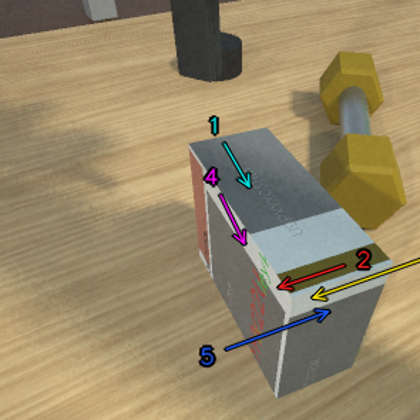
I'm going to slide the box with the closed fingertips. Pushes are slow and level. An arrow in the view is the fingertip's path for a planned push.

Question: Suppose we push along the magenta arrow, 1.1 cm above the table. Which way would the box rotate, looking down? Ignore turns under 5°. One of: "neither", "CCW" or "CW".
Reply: neither

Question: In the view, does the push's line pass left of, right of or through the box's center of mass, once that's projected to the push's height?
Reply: Through it

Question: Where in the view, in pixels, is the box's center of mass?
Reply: (271, 257)

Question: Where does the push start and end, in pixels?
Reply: From (220, 195) to (244, 243)
